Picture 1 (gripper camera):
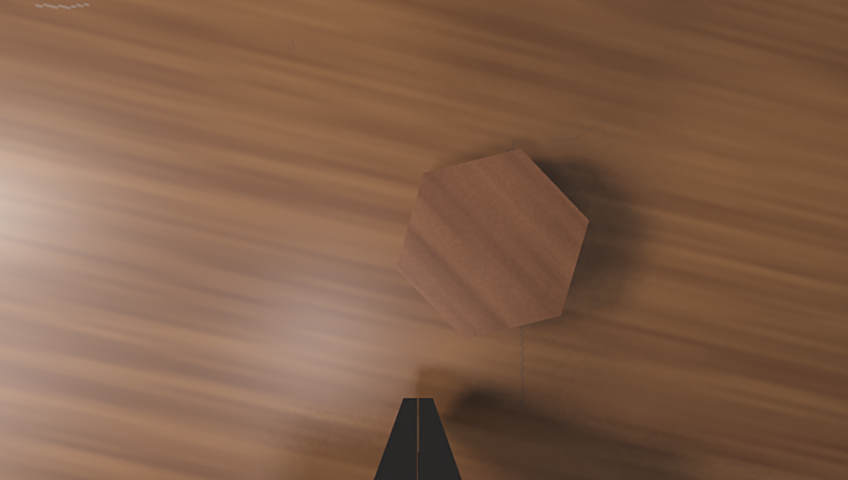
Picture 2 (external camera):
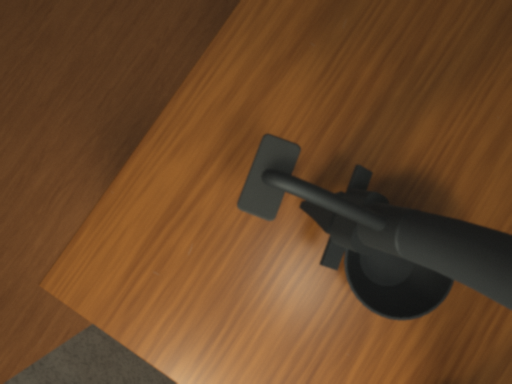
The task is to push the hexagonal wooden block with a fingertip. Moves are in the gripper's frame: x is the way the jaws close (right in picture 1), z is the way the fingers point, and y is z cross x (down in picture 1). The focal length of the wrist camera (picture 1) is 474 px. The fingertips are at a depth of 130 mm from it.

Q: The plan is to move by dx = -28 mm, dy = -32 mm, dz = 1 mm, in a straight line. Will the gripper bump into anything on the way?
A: No

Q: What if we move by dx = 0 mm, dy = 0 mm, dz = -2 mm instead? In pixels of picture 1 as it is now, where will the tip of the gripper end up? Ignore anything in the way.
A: (418, 419)
